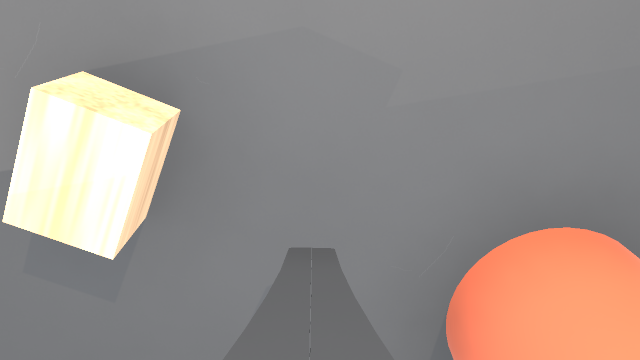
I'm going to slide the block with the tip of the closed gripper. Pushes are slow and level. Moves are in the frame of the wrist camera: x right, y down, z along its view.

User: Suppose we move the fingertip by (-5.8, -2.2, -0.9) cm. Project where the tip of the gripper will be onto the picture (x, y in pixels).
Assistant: (112, 184)

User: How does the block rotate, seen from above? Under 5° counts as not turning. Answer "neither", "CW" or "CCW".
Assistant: neither
